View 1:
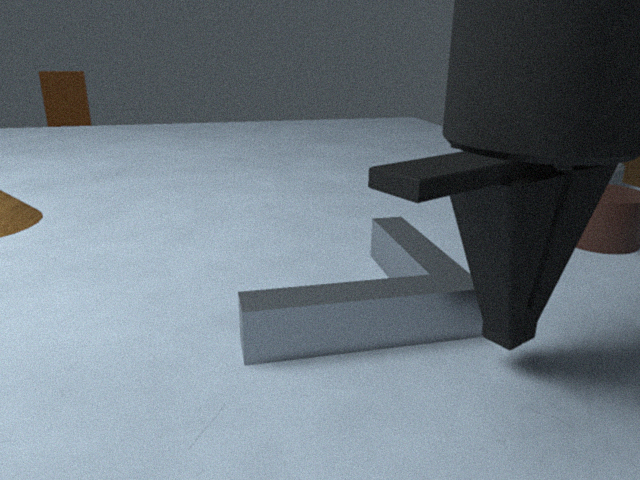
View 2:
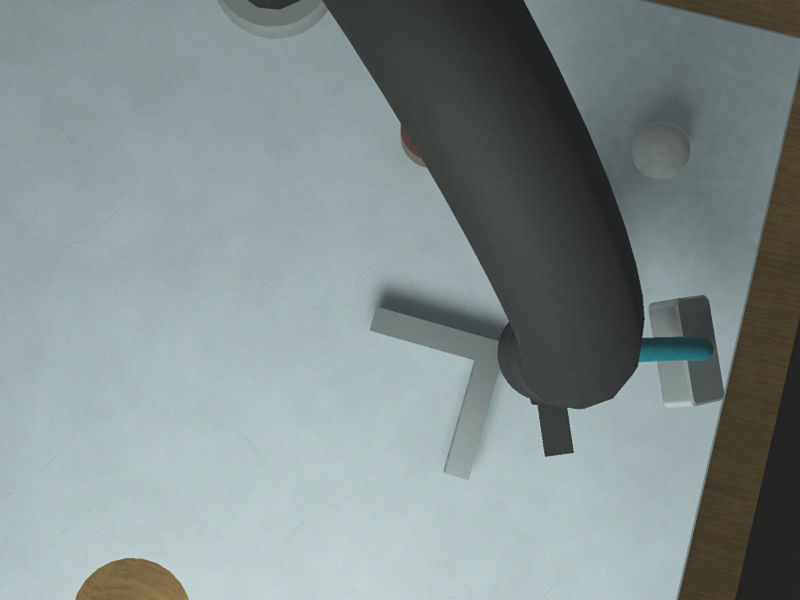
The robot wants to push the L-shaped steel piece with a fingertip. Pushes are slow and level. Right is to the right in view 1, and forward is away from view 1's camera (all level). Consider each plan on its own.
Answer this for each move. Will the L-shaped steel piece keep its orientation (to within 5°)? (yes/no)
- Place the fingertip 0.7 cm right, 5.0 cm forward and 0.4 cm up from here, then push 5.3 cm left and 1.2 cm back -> yes
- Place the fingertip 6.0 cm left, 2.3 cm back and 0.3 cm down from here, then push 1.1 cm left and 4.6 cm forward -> no
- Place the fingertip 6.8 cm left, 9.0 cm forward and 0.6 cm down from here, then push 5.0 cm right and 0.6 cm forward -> no
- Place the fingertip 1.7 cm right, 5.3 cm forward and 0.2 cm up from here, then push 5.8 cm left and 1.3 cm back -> yes
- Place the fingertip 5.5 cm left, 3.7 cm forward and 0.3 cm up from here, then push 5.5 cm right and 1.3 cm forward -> yes
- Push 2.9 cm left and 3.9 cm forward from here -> no
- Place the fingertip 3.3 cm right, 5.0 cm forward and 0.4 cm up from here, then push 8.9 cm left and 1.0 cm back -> yes
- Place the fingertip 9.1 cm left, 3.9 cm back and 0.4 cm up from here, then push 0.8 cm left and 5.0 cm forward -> no
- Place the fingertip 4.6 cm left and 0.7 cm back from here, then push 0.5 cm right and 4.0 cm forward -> yes
